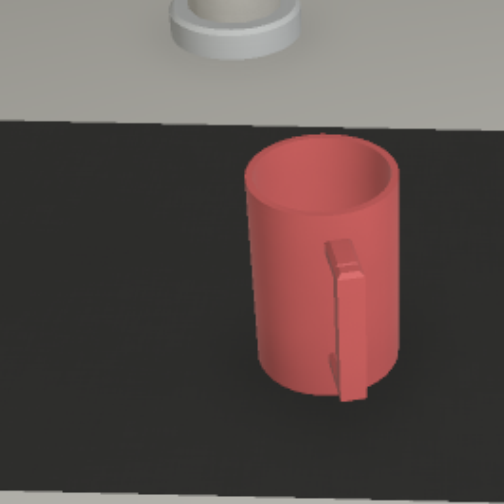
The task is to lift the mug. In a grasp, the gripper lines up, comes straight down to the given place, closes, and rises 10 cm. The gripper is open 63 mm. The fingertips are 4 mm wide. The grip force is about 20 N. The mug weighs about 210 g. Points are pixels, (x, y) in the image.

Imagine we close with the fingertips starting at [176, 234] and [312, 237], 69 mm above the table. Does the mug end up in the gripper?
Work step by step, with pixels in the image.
Way in: clear.
The fingers overlap it by 33 mm from their tips.
Width at the pads: 4 mm
Once gripped, the pads press on it head-on.
Weight: about 210 g
Center of mass: [328, 283], 34 mm horizontally from the middle of where it's gripped
The pads can hold that.
Answer: Yes
